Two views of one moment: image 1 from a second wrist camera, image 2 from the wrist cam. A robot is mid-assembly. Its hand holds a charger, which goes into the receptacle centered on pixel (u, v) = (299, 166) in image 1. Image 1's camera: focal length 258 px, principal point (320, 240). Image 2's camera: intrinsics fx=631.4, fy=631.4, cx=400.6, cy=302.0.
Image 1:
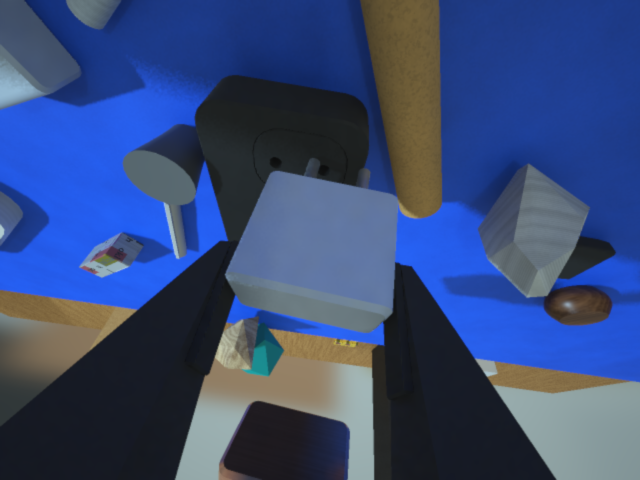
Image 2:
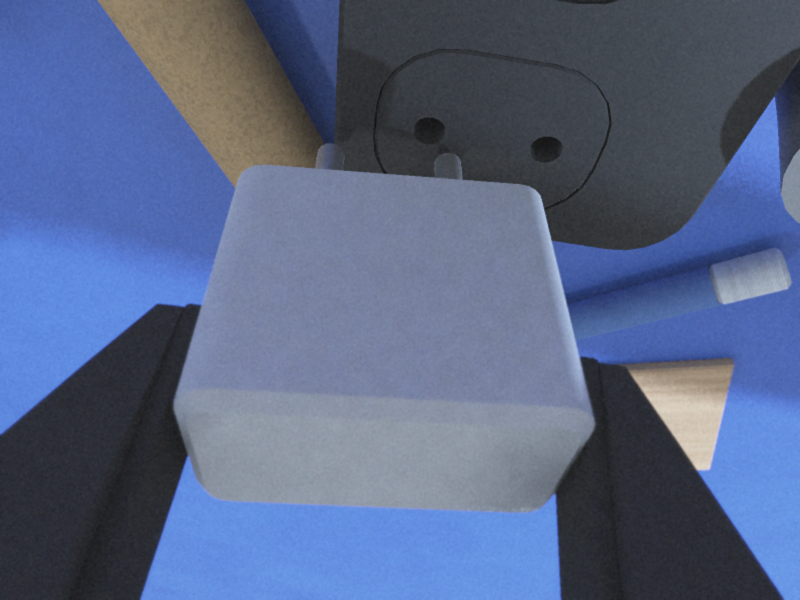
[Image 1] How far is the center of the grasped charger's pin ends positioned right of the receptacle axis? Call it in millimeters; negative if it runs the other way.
15.0
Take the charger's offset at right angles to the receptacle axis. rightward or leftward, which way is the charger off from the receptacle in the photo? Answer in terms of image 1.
rightward
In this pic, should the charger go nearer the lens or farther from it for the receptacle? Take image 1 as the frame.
Farther
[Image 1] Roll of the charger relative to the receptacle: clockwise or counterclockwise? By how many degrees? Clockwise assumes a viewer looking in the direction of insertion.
Counterclockwise, 1°
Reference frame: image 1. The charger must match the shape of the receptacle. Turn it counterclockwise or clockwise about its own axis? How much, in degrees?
Clockwise, 1°
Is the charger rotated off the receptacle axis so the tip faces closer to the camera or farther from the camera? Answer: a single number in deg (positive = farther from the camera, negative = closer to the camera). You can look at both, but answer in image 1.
-5
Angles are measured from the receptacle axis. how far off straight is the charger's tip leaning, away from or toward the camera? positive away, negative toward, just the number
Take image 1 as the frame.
-5°
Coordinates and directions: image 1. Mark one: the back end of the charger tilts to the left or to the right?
left
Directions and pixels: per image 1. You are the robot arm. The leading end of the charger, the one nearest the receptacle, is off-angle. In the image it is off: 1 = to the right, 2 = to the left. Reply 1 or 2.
1
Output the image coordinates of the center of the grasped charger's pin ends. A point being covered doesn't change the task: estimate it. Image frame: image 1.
(339, 166)
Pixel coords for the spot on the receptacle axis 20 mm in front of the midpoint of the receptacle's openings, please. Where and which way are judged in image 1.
(291, 202)
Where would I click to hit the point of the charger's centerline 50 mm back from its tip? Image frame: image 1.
(309, 290)
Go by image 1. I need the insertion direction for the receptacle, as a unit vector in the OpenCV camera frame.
[0.10, -0.79, 0.61]
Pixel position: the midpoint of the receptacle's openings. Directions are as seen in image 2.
(487, 140)
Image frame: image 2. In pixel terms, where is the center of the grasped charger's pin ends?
(389, 157)
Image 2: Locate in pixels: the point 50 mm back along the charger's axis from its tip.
(383, 423)
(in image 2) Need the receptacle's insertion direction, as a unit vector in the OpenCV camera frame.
[0.10, -0.79, 0.61]
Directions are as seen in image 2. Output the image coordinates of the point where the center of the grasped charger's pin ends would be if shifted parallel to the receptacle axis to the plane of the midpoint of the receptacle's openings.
(391, 148)
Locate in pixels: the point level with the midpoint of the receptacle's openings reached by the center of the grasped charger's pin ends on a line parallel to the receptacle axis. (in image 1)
(339, 163)
